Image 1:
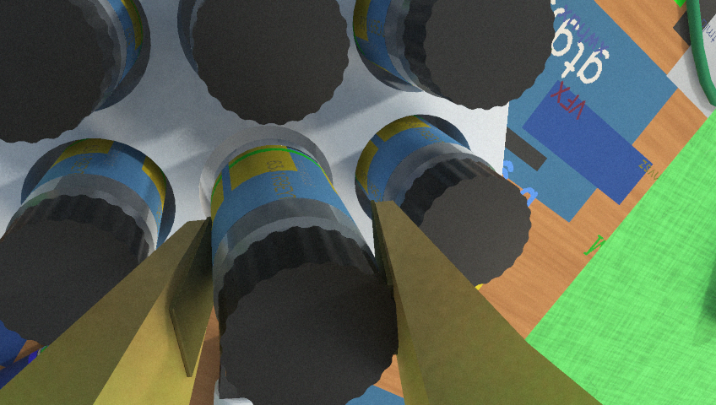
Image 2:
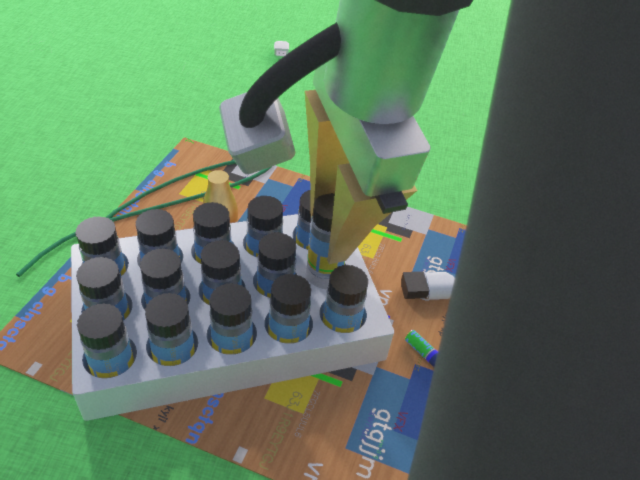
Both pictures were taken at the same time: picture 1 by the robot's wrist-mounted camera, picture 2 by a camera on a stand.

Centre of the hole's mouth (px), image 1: (268, 190)
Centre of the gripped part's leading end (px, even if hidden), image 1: (269, 191)
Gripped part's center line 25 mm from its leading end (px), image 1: (282, 234)
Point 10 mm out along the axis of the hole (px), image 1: (272, 205)
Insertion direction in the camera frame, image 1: [-0.25, -0.37, 0.89]
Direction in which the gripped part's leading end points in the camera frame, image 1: [-0.25, -0.37, 0.89]
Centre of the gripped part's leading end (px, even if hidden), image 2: (325, 266)
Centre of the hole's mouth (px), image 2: (327, 272)
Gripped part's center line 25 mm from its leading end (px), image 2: (328, 243)
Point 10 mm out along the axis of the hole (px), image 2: (328, 263)
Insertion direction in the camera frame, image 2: [-0.08, 0.70, 0.71]
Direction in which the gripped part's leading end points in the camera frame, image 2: [-0.08, 0.70, 0.71]
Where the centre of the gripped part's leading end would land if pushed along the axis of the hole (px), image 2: (324, 272)
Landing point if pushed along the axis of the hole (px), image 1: (266, 181)
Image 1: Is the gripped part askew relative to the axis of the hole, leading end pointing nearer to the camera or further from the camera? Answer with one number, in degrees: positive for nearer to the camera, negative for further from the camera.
0
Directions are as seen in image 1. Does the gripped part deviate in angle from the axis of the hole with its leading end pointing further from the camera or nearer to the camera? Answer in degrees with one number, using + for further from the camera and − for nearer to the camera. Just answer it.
0
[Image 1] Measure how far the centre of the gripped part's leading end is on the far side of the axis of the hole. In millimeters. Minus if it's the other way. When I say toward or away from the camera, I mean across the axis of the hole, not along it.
-2
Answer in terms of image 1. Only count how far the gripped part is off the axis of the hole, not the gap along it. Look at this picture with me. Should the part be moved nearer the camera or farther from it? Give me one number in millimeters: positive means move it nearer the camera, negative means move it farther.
-2 mm
